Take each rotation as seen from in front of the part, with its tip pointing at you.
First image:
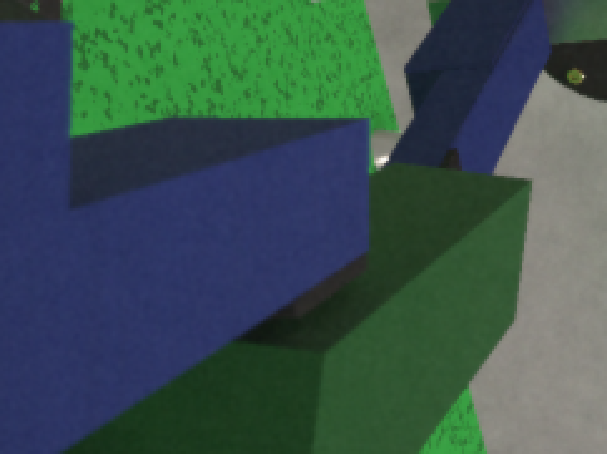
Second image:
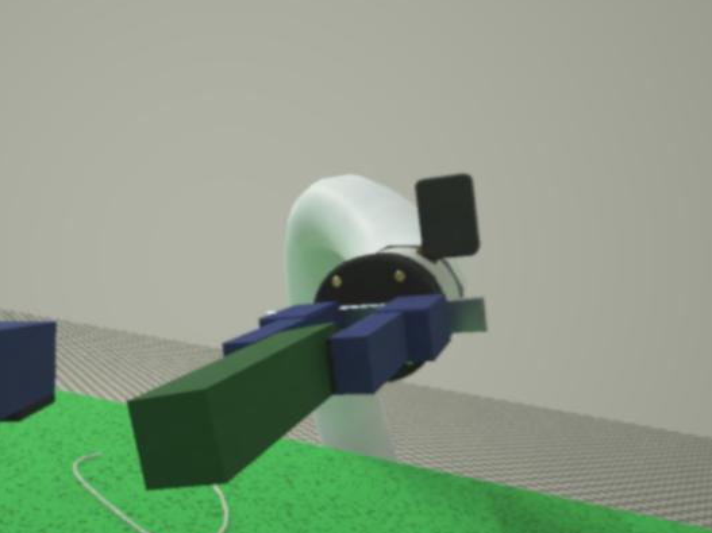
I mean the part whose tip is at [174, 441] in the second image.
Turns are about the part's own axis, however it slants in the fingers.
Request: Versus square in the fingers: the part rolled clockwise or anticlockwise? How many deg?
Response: 7 degrees anticlockwise
